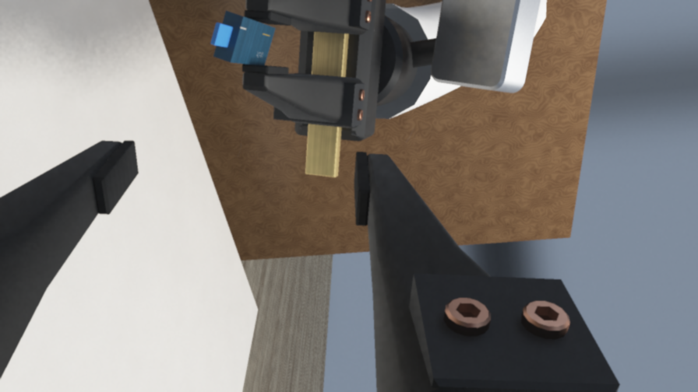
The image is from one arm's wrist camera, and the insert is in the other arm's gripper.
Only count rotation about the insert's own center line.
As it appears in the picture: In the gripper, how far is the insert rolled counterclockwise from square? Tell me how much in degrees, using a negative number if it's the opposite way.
-14
